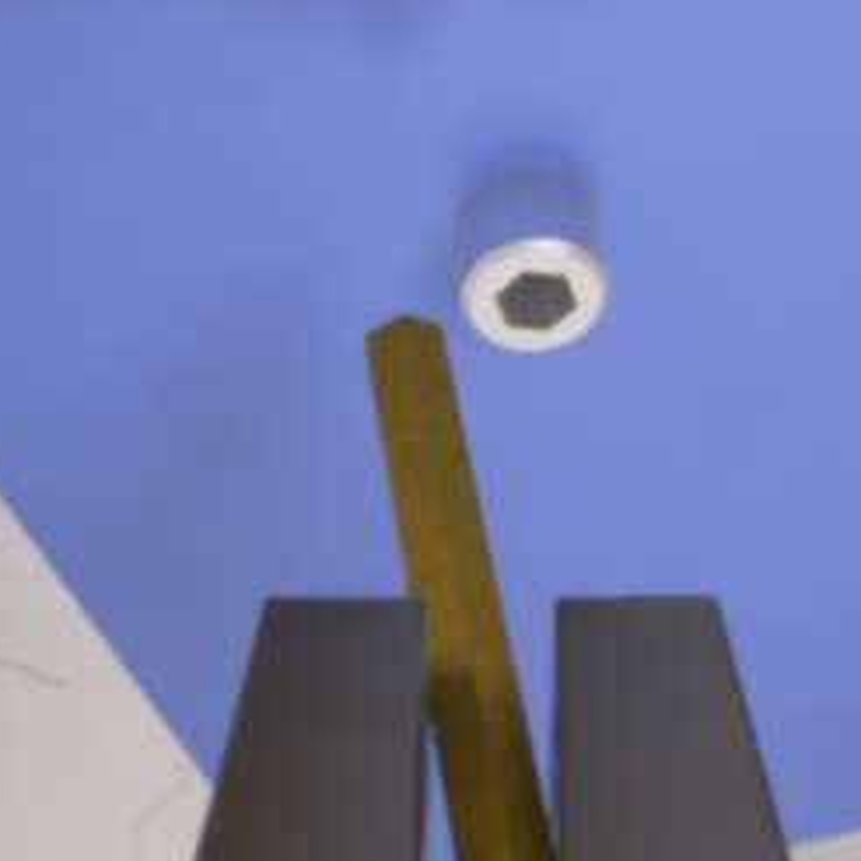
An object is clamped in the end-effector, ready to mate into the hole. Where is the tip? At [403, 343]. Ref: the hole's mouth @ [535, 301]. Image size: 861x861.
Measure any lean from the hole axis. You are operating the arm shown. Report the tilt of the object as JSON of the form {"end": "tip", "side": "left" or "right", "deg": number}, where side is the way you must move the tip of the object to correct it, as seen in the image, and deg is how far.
{"end": "tip", "side": "right", "deg": 5}

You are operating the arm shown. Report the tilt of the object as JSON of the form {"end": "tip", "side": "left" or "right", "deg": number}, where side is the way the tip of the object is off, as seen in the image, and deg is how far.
{"end": "tip", "side": "left", "deg": 5}

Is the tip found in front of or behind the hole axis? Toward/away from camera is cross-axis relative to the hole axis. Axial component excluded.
In front

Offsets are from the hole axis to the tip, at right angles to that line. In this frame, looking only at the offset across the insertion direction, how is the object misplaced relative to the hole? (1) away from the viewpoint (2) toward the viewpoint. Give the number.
2

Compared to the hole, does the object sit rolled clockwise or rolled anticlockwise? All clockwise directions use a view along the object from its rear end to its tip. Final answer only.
Clockwise

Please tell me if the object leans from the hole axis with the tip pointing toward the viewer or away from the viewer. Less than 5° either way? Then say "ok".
ok

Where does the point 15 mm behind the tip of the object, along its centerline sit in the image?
[451, 588]

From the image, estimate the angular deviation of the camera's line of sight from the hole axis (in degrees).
42

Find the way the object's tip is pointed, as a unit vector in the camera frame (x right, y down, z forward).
[-0.12, -0.72, 0.68]

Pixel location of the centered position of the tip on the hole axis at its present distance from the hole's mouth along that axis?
[552, 444]

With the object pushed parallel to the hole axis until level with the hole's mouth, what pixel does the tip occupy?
[394, 200]

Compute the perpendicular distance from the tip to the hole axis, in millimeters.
9.4
